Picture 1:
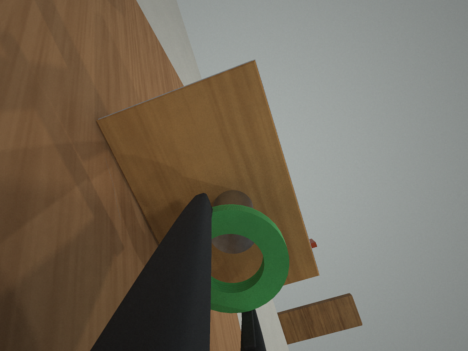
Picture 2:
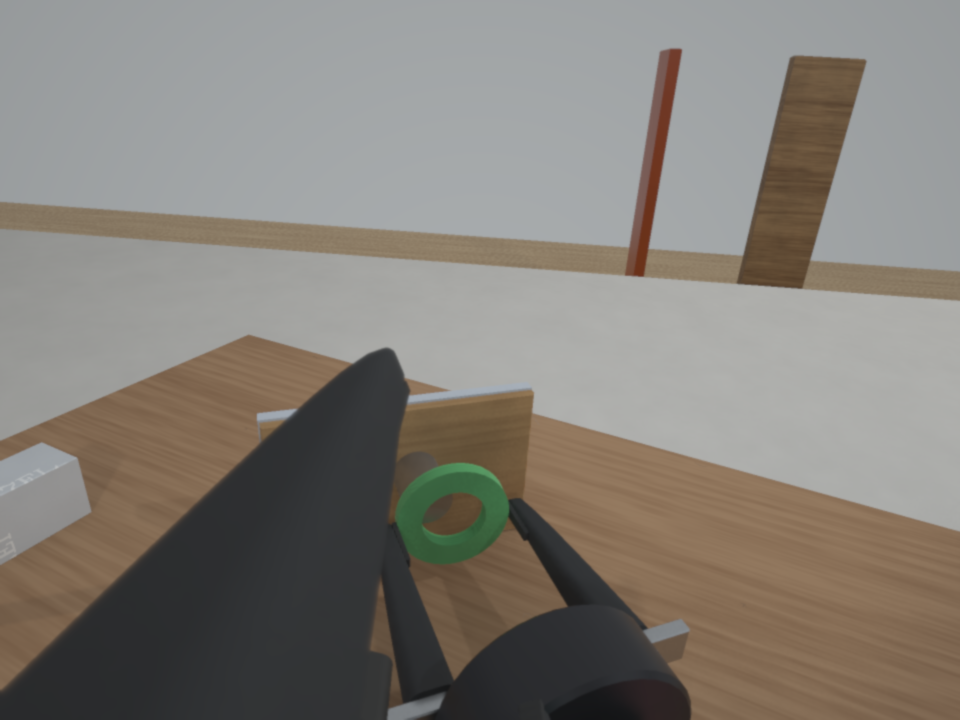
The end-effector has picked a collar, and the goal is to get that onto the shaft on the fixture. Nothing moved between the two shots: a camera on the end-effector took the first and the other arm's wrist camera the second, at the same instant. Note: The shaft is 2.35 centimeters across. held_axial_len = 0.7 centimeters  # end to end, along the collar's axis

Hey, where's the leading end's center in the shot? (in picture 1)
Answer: [231, 255]

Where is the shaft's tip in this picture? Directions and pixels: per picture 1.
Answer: [233, 233]

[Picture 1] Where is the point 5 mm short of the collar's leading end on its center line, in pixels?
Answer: [231, 261]

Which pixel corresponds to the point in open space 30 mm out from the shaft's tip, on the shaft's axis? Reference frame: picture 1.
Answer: [233, 275]

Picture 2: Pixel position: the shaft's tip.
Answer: [429, 503]

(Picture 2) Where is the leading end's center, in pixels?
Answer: [450, 509]

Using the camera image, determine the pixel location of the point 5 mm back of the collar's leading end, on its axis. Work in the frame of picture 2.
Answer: [453, 516]

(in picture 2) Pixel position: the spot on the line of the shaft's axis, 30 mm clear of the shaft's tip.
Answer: [447, 545]

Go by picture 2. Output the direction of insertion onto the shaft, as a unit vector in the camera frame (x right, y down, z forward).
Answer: [-0.34, -0.41, 0.85]

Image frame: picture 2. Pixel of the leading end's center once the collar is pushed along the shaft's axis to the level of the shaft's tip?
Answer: [449, 507]

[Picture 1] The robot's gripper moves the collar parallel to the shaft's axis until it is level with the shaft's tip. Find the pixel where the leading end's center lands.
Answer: [231, 252]

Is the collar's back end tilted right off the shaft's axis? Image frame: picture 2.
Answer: no

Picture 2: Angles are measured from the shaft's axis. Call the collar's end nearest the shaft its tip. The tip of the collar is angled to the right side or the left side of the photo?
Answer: It is angled to the right side.

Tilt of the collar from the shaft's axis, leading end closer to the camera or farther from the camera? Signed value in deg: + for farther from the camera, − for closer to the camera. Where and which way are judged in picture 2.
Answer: 1

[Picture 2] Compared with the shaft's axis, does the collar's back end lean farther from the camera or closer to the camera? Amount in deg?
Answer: 1 deg closer

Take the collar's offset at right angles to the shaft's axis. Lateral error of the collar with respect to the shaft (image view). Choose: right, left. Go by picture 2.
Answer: Right

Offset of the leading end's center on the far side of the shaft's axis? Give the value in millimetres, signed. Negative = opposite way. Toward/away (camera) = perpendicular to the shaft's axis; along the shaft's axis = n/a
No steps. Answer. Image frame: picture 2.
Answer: 7.9

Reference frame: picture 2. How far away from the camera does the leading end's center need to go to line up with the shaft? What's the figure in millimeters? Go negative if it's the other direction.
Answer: -7.9

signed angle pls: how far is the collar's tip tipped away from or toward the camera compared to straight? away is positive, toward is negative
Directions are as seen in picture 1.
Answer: +4°
